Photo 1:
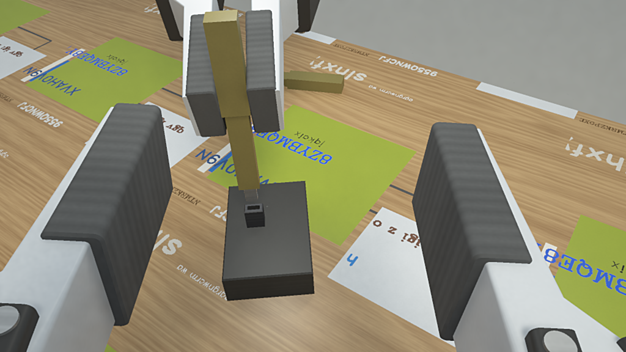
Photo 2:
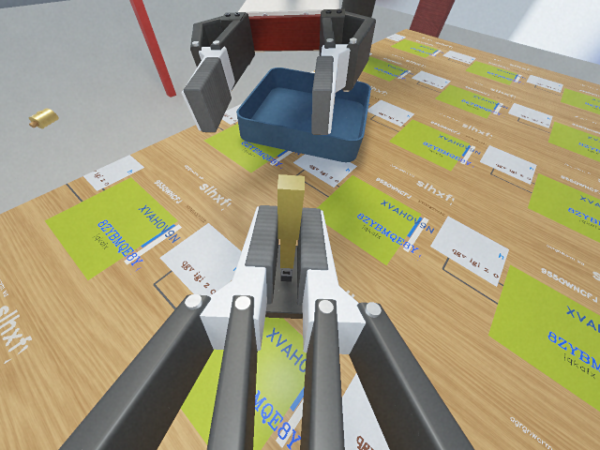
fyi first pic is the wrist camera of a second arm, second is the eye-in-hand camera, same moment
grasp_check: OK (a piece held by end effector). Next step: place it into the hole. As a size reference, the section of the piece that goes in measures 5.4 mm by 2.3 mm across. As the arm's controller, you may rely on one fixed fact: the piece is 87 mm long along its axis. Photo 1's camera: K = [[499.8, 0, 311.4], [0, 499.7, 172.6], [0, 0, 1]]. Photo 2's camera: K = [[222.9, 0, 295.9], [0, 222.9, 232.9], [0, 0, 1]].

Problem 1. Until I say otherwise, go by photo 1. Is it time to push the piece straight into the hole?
Yes. It's lined up and straight, so slide it straight in.
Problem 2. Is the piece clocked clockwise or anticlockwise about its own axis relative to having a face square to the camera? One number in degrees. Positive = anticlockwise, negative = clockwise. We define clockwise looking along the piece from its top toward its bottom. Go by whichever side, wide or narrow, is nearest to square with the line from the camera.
-8
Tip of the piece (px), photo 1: (252, 200)
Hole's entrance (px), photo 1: (253, 207)
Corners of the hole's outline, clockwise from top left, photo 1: (247, 206), (259, 205), (259, 209), (247, 210)
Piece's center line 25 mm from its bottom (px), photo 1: (244, 157)
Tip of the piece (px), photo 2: (286, 269)
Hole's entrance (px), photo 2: (286, 272)
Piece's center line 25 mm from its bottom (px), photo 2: (287, 253)
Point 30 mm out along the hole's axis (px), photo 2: (287, 253)
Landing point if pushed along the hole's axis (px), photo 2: (286, 272)
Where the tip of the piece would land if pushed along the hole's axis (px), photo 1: (253, 207)
